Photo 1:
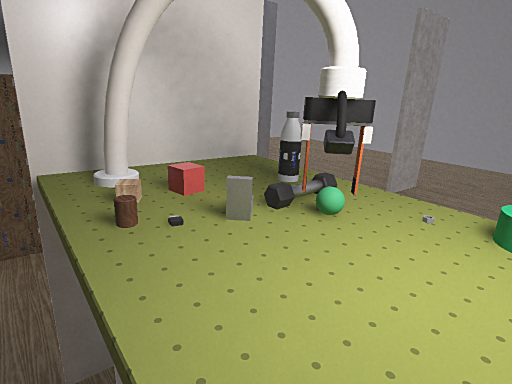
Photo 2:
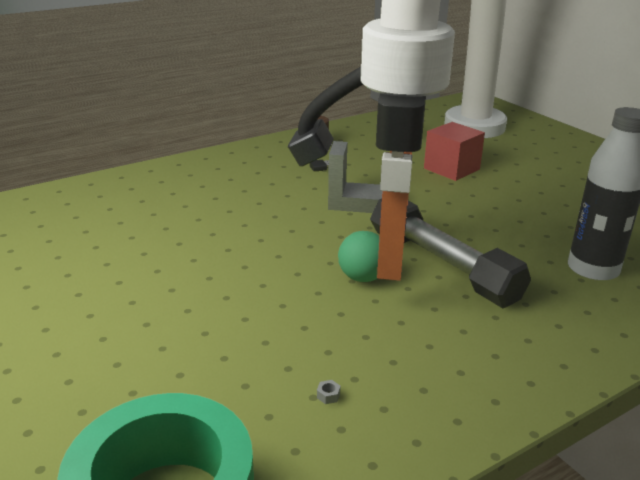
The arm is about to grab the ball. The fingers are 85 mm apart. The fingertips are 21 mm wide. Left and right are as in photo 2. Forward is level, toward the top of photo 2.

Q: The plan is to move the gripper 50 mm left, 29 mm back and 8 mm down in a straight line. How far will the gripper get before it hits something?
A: About 28 mm
